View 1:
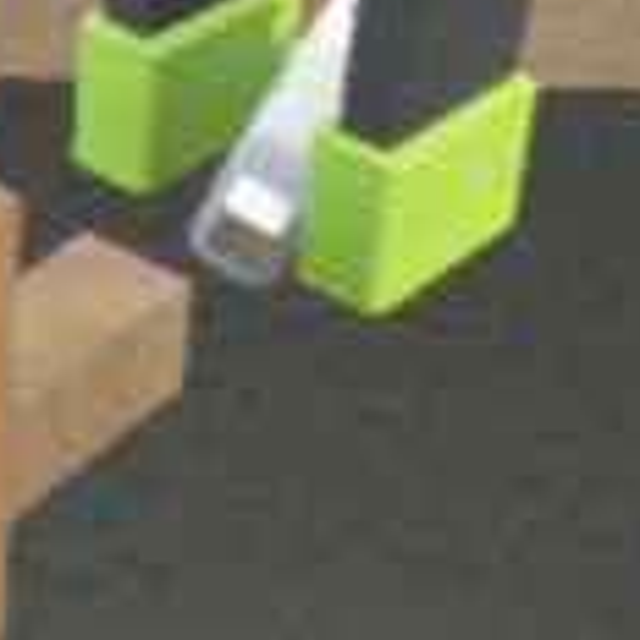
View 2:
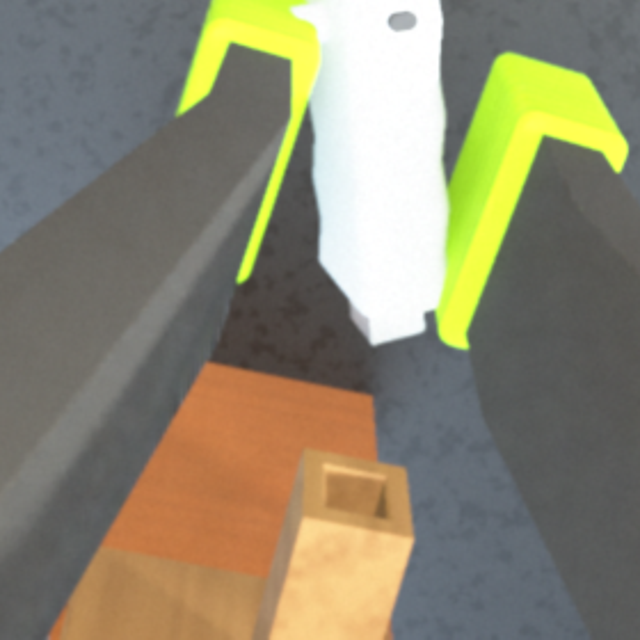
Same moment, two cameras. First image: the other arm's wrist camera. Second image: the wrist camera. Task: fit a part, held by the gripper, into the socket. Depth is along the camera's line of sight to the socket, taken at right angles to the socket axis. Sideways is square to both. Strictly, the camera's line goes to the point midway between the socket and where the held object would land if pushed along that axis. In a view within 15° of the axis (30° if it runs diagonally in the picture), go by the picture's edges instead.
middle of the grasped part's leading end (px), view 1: (239, 241)
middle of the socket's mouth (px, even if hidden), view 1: (133, 310)
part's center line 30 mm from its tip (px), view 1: (326, 94)
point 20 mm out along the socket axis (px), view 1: (264, 216)
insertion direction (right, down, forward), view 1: [-0.59, 0.39, -0.70]
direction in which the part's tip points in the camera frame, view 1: [-0.32, 0.49, -0.81]
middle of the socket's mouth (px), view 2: (356, 491)
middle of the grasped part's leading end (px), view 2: (387, 325)
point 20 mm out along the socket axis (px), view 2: (405, 322)
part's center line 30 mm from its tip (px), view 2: (370, 44)
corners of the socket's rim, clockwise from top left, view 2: (326, 466), (384, 478), (388, 518), (326, 505)
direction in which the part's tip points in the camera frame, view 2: [0.06, 0.96, 0.27]
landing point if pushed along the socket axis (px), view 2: (344, 474)
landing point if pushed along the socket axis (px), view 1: (121, 326)

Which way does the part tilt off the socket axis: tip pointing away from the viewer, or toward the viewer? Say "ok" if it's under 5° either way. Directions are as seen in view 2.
ok

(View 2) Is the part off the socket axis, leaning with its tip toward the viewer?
no

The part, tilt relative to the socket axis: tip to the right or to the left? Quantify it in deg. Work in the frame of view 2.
right, 17°

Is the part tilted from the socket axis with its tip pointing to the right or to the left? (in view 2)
right

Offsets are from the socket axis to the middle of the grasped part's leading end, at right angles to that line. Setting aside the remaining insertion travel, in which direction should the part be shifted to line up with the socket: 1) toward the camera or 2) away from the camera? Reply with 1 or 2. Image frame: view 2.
1

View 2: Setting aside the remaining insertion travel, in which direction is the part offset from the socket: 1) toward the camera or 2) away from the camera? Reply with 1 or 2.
2

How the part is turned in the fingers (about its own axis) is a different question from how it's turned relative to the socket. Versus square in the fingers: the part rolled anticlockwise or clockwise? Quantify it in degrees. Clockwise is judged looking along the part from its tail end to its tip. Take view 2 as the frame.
anticlockwise, 20°

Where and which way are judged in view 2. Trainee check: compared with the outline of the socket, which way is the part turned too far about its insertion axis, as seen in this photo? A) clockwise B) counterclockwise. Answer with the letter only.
B

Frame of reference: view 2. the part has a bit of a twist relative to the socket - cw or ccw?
ccw
